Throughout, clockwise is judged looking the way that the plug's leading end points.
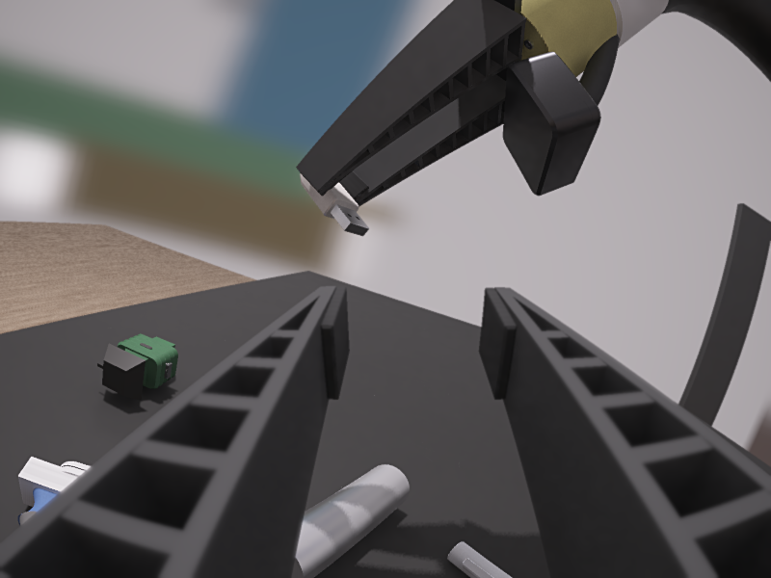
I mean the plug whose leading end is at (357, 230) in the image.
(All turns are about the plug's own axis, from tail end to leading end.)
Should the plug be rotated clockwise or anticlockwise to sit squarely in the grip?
anticlockwise
